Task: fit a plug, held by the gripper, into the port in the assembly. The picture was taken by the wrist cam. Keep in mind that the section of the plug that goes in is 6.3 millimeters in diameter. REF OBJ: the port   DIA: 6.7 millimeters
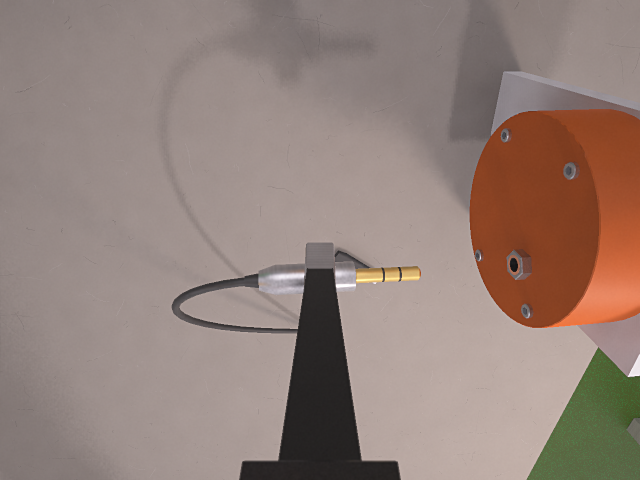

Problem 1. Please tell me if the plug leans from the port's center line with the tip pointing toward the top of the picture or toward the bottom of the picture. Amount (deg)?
1° down
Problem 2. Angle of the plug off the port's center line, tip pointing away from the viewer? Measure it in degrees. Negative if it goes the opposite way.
+1
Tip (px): (419, 273)
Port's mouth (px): (513, 264)
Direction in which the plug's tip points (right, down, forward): [0.99, -0.04, 0.12]
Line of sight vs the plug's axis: 70°
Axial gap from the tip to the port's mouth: 44.9 mm
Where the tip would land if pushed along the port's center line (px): (514, 266)
